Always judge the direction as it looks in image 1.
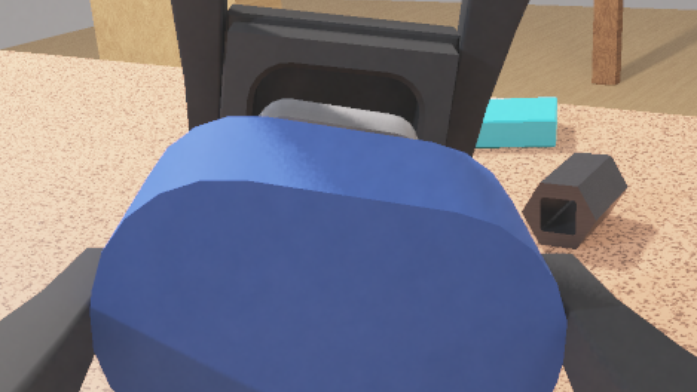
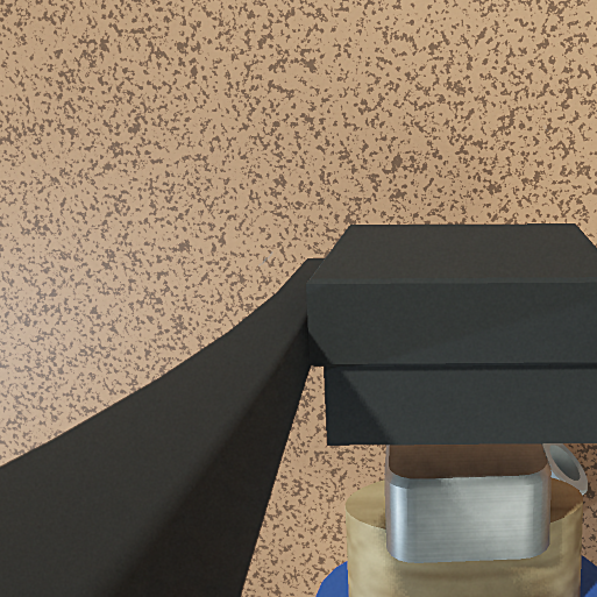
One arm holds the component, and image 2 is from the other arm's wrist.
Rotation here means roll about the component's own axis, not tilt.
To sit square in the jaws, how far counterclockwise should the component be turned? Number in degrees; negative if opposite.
8
